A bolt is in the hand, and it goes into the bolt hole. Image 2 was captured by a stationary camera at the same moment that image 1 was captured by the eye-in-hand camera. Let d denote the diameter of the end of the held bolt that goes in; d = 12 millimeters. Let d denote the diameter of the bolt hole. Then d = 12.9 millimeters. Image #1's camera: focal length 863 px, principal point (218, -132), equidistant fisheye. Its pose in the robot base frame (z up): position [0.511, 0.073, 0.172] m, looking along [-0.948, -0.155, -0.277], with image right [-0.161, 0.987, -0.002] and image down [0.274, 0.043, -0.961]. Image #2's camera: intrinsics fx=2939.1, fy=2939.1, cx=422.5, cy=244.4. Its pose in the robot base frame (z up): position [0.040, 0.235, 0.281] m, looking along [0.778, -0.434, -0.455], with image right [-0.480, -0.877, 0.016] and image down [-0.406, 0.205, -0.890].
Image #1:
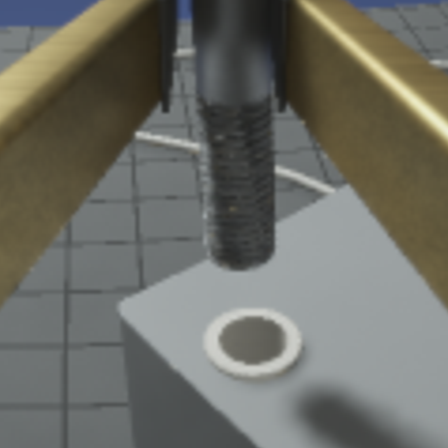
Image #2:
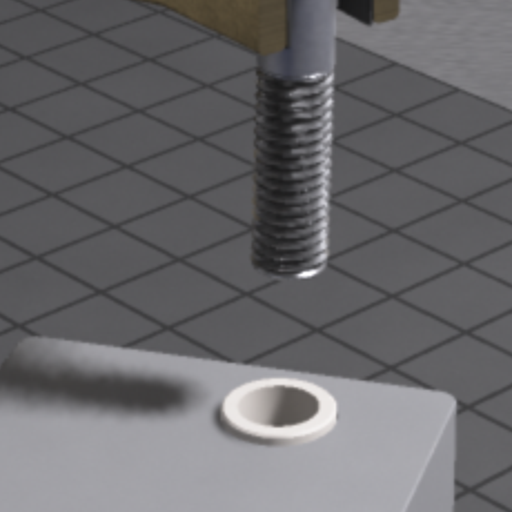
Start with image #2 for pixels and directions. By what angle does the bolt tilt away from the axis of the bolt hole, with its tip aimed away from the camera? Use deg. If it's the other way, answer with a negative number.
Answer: -1.3

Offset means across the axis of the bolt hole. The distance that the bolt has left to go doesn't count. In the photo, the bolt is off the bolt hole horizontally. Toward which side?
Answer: The right side

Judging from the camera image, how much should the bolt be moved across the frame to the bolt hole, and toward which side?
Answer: 1.7 mm toward the left

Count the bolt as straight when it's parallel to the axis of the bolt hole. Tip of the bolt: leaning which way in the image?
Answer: Left

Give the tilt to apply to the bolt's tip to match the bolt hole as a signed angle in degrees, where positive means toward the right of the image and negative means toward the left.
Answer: +1.9°

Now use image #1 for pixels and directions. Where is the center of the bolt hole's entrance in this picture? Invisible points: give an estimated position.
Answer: (253, 339)

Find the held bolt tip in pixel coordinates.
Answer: (240, 250)

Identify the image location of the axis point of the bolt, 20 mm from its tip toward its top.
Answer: (237, 156)

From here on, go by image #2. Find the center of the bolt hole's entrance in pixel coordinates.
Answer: (278, 406)

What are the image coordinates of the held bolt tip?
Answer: (289, 264)

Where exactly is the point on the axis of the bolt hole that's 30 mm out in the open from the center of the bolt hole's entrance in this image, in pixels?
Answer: (277, 235)

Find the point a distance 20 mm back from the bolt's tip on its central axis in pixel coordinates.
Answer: (292, 145)

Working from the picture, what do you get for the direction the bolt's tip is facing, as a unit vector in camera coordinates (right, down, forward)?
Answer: [-0.05, 0.90, 0.43]

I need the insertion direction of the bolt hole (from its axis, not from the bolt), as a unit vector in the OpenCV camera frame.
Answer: [-0.02, 0.89, 0.45]

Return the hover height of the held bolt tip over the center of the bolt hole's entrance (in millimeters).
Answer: 23.9

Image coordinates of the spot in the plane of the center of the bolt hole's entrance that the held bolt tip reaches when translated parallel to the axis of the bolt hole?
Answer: (289, 398)

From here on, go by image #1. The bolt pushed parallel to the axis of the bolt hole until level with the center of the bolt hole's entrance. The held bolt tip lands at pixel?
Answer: (239, 342)

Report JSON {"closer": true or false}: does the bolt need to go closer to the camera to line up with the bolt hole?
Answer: {"closer": false}
